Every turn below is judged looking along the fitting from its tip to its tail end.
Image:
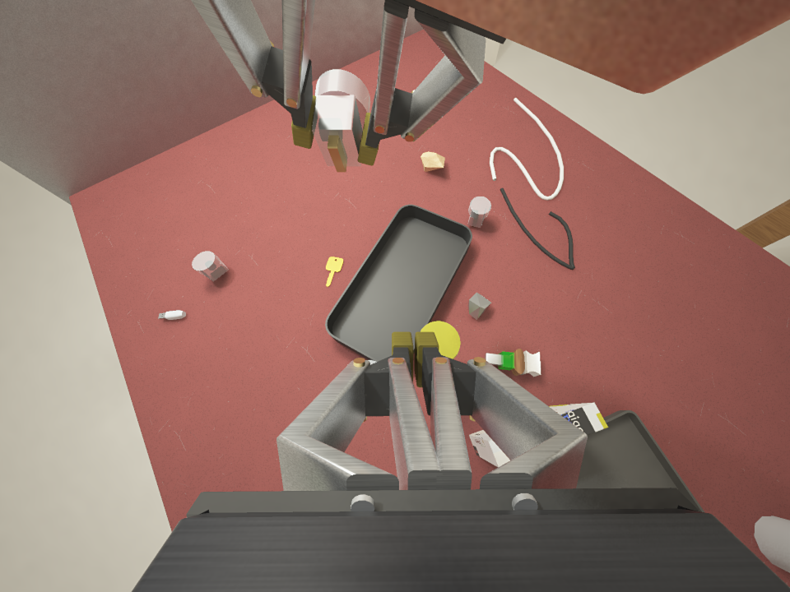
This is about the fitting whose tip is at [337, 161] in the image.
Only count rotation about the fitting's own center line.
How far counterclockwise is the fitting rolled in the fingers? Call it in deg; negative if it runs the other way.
18
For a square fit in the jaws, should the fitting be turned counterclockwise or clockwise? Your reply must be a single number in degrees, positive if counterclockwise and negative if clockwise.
-18
